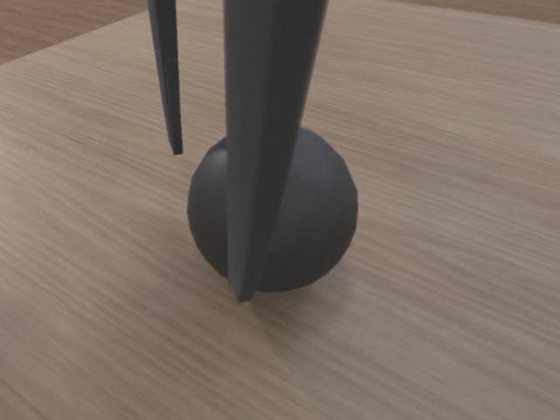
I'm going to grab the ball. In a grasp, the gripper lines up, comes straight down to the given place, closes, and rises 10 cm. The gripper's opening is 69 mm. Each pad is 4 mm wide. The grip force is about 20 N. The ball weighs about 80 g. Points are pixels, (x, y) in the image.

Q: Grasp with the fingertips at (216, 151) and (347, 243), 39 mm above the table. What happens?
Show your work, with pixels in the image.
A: Way in: clear.
The fingers overlap it by 24 mm from their tips.
Width at the pads: 59 mm
Once gripped, the pads press on it about 10° from head-on.
Weight: about 80 g
Center of mass: (270, 206), 0 mm horizontally from the middle of where it's gripped
The pads can hold that.
Answer: It's held firmly, and lifts cleanly.
